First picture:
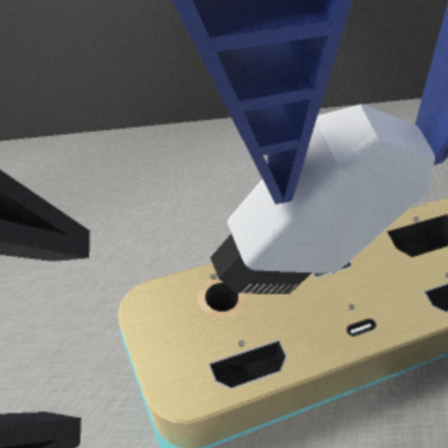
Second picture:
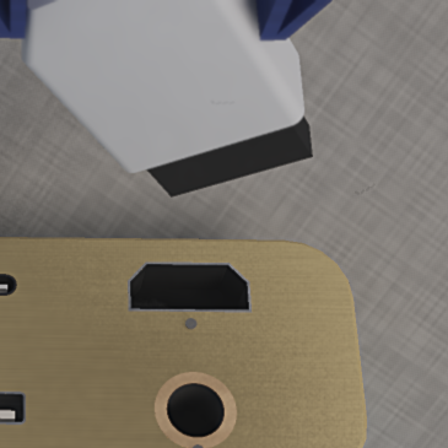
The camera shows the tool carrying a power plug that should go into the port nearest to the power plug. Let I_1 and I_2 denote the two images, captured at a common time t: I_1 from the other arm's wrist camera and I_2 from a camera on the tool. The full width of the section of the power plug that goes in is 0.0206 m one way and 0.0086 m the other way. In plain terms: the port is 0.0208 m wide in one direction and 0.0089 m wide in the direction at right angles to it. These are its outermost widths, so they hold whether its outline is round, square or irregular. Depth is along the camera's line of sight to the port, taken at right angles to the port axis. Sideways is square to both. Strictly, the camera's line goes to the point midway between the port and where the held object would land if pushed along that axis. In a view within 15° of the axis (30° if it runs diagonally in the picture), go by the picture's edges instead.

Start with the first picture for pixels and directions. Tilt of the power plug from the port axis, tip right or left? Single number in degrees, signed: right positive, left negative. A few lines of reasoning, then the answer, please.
Tip at [256, 277]
30 mm back along its center line: [346, 186]
If it were straight, that would be at [265, 186]
The difference has a component of 83.9 px right
At about 5.77 px/mm, that's 83.9 / 5.77 = 14.5 mm
Its rear end leans asin(14.5 / 30) = 29° that way, so its tip points left
Final answer: -29

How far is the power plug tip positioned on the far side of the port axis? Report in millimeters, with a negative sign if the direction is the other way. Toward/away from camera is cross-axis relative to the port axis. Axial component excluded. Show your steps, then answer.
The first picture: tip at [256, 277], port at [250, 365]
The second picture: tip at [238, 152], port at [188, 286]
Let g be the gap along the axis, d the offset away from the first picture's camera, and s the offset to the right in the first picture
s ≈ -0.6 mm
In the first picture it looks 18.7 mm out along the axis: 0.37 g + 0.93 d = 18.7
In the second picture it looks 19.9 mm out along the axis: 0.46 g - 0.89 d + 0.1 s = 19.9
Solving: g = 46.5 mm, d = 1.6 mm
Final answer: 1.6

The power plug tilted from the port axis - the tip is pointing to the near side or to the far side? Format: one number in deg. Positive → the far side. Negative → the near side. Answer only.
-14
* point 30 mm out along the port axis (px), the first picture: [255, 318]
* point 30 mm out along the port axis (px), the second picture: [218, 202]
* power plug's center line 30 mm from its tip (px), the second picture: [146, 30]
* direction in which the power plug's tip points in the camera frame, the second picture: [0.53, 0.35, 0.77]
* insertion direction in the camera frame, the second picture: [0.00, 0.38, 0.93]
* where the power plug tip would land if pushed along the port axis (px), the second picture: [188, 295]
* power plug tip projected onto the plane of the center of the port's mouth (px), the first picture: [248, 360]

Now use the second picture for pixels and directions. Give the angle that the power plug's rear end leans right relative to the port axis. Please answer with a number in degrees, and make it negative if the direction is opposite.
-30
